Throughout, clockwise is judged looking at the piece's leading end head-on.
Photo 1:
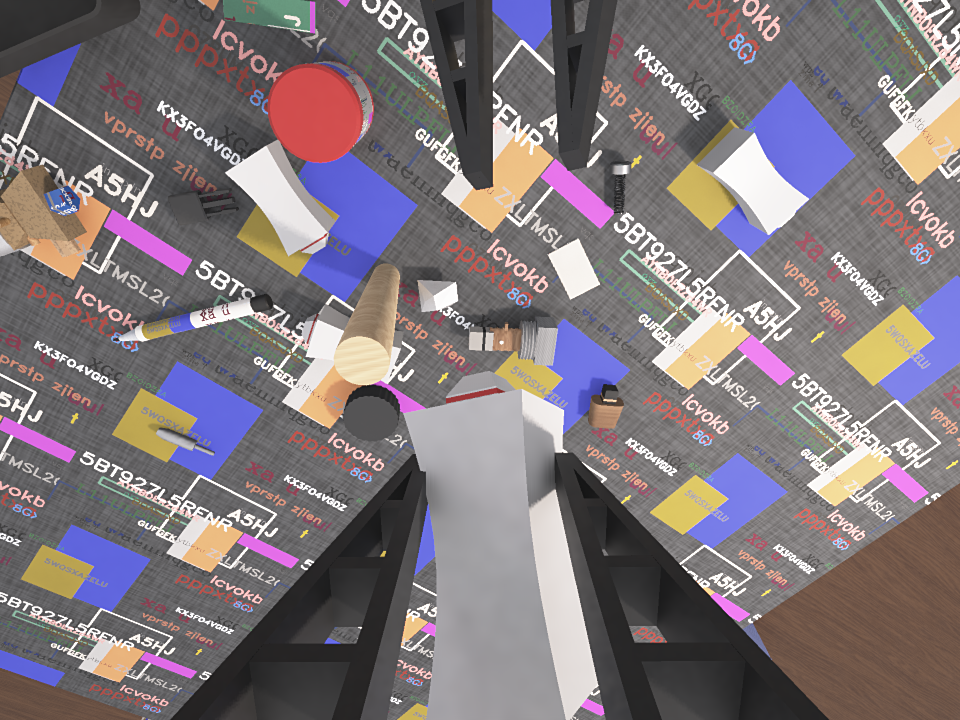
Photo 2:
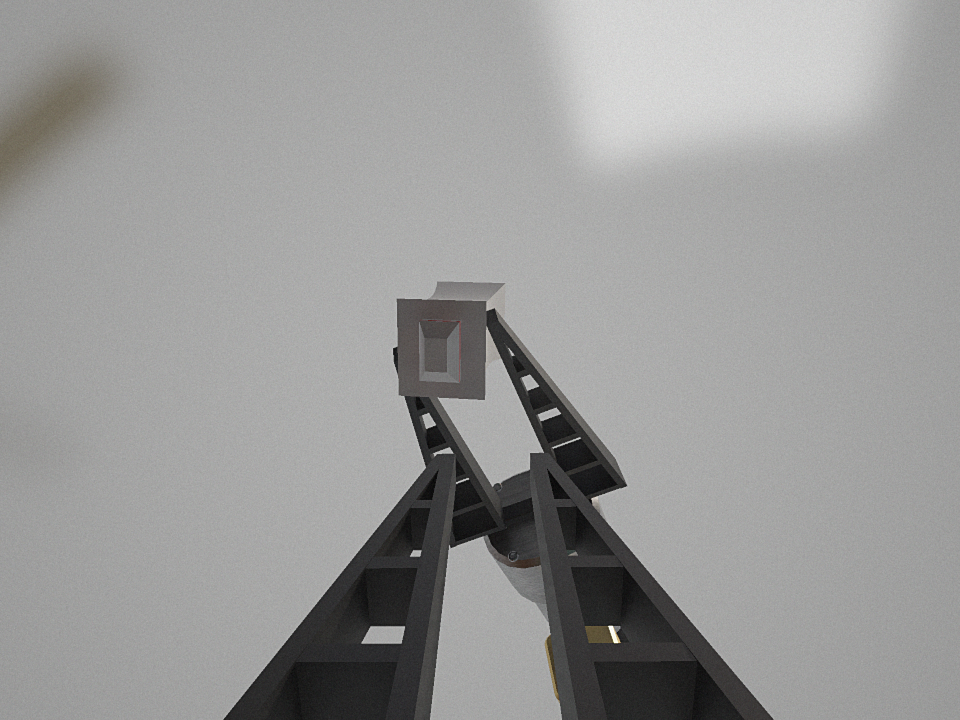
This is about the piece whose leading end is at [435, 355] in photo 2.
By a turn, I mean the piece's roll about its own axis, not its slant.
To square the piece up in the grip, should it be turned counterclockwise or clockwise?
counterclockwise
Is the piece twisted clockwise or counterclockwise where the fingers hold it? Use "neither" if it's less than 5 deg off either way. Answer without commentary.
clockwise
